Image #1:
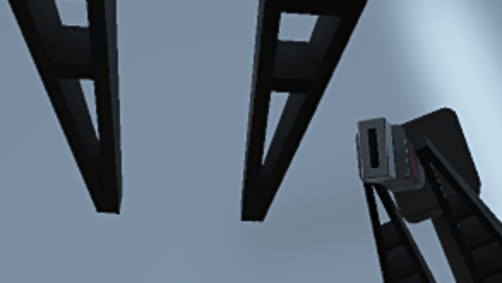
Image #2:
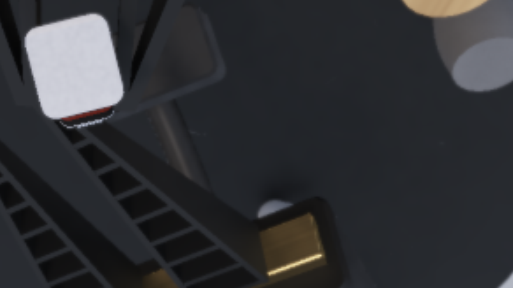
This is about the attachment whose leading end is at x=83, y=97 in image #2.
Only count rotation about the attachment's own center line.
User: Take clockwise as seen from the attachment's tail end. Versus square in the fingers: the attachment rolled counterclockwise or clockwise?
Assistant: Counterclockwise

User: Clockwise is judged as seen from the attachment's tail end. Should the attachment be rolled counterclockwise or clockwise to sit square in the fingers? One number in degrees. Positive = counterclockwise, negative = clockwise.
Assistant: -17
